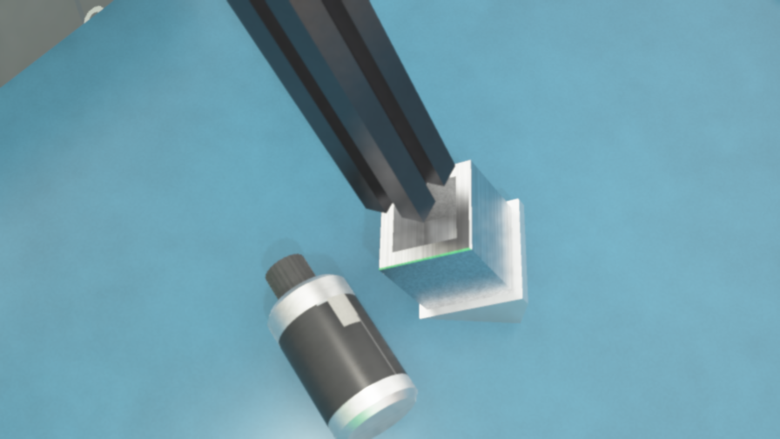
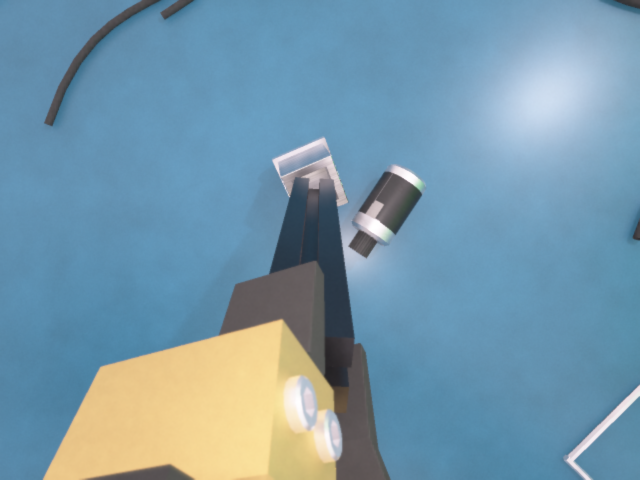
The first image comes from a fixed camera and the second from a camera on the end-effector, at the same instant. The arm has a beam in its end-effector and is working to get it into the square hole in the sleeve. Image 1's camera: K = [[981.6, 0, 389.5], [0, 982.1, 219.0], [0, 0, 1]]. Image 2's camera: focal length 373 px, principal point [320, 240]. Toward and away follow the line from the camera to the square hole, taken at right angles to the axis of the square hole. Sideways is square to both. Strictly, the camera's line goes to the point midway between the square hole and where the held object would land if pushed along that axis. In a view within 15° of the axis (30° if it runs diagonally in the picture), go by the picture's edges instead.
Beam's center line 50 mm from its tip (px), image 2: [311, 232]
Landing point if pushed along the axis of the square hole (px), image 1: [428, 205]
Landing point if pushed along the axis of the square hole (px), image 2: [310, 189]
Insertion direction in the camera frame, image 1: [0.48, 0.45, 0.75]
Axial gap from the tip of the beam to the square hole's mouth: 11.2 mm
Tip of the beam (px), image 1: [410, 187]
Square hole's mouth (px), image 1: [424, 214]
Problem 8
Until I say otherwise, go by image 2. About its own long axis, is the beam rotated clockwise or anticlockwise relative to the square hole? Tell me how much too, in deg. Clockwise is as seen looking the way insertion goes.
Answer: Clockwise, 25°
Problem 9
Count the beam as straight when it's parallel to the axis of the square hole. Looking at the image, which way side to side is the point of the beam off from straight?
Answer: Right
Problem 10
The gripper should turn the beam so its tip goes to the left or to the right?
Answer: So the tip goes to the left.
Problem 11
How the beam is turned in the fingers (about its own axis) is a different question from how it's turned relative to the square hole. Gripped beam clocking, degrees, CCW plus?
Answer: -26°
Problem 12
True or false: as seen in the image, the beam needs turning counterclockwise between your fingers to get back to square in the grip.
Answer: True
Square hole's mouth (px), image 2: [315, 190]
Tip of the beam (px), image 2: [313, 196]
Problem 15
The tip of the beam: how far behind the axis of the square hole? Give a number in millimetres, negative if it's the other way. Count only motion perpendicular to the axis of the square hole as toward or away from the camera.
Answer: -1.4
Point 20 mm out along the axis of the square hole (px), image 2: [321, 203]
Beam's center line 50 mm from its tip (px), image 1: [338, 65]
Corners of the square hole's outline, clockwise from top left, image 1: [394, 192], [456, 175], [456, 237], [392, 252]
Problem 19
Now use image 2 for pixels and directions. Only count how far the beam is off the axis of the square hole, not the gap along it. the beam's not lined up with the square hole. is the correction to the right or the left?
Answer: to the right
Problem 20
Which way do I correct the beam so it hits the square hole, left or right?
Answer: right
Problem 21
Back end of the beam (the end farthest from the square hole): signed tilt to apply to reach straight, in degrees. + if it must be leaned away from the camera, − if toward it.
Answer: 7°
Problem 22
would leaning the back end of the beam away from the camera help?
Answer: yes
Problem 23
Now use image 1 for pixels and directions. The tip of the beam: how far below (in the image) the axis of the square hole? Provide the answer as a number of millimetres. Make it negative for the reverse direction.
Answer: -2.7
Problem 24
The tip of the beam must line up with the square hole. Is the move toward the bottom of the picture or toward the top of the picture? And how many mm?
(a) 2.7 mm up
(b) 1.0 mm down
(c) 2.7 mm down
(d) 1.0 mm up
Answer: c
